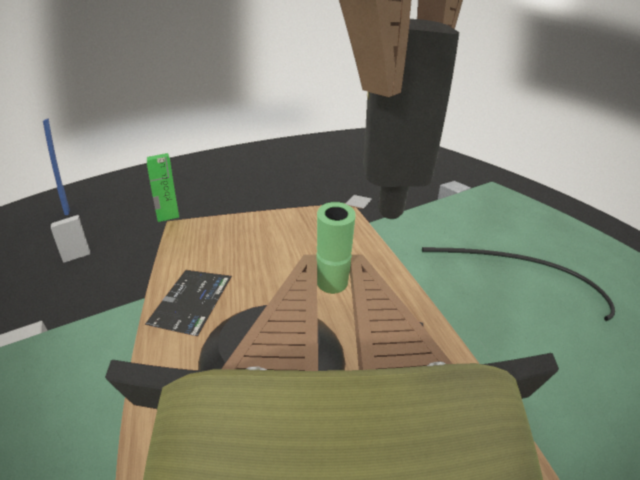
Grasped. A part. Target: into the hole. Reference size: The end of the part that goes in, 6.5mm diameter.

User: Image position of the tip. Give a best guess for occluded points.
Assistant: [390, 212]
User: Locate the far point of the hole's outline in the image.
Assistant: [337, 206]
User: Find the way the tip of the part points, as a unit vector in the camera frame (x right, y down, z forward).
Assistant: [0.04, 0.67, 0.74]
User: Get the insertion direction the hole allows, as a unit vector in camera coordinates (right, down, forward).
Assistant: [0.00, 0.75, 0.67]
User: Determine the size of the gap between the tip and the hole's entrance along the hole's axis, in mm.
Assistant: 7.9 mm
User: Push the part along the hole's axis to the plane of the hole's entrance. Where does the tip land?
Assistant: [386, 236]
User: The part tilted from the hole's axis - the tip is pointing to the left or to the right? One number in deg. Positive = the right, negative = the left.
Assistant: 1
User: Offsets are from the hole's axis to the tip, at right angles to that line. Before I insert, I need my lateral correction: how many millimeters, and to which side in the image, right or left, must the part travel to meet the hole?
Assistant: 14.0 mm, left
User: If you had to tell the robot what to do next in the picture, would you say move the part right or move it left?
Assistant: I'd say move it left.
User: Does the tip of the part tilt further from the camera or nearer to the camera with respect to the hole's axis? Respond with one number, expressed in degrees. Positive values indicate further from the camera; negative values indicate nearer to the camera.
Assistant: 6
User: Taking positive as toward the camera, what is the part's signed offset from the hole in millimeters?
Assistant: +7.4 mm
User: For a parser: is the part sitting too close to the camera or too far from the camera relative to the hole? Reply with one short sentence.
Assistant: It is too close to the camera.
